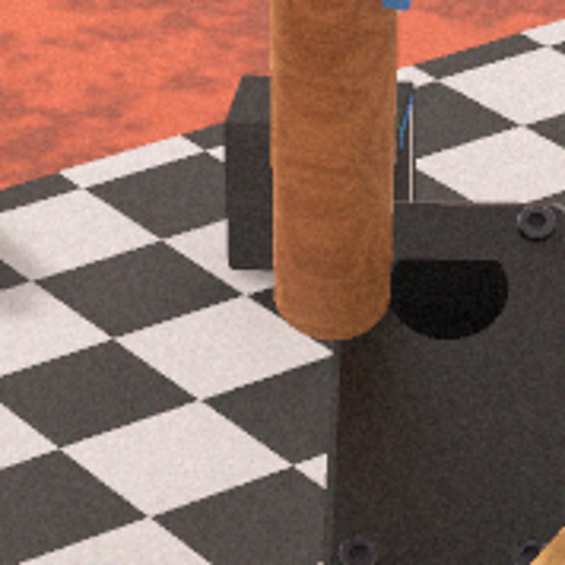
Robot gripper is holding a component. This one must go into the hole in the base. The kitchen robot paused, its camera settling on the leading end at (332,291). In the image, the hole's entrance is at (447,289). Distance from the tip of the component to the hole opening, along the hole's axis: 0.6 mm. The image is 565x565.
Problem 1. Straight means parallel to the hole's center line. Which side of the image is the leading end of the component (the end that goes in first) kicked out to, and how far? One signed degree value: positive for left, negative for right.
3°

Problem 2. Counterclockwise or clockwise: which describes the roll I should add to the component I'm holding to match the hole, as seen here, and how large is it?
Counterclockwise, 11°.

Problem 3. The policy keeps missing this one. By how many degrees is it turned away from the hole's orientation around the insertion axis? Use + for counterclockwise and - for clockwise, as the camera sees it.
-11°
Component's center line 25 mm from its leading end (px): (332,197)
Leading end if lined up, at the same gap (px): (447,287)
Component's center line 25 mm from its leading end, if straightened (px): (324,196)
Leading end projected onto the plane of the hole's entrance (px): (332,293)
